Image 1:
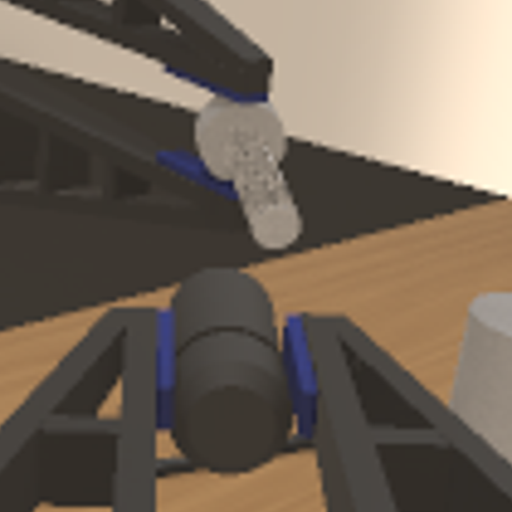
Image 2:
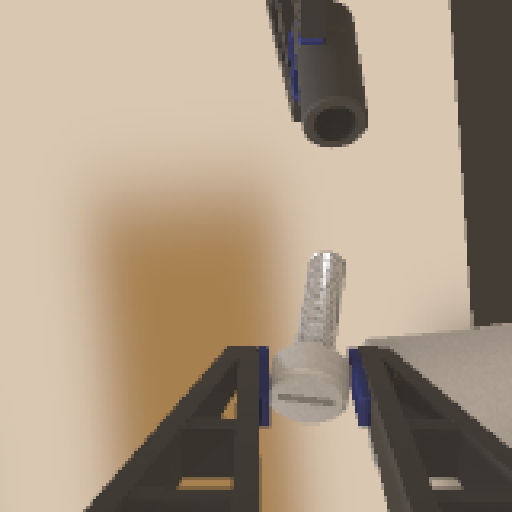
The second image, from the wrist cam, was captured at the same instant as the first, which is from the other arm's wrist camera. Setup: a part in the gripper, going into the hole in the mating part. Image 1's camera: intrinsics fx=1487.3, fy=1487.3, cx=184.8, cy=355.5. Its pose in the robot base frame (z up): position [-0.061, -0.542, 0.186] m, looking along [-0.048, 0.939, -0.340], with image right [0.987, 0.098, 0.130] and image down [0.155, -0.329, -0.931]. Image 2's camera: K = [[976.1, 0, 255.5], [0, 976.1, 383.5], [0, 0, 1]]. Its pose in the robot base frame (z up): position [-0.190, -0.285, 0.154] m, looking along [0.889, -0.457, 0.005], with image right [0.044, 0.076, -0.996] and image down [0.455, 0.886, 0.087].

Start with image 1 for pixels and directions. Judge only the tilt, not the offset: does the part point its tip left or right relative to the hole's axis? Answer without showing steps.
right

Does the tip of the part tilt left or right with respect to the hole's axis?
right

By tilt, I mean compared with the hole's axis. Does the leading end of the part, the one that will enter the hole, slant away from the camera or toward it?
away

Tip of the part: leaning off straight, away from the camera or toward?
Away
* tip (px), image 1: (276,228)
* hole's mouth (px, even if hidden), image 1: (220,316)
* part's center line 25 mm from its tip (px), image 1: (241,138)
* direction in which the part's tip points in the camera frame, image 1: [0.14, 0.55, -0.83]
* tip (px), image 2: (327,264)
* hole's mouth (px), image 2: (335,124)
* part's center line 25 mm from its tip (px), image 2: (309,380)
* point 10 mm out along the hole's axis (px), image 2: (340,167)
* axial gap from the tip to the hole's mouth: 23.9 mm
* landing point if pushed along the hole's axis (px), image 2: (316,157)
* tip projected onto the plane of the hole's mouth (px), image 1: (293,296)
